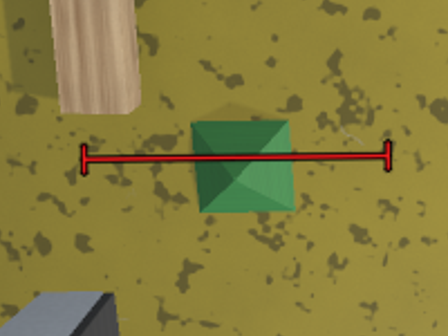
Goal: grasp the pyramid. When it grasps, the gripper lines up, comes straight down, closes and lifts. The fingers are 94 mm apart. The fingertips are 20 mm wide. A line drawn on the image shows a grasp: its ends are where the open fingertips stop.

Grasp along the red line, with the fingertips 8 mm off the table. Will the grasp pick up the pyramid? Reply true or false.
false
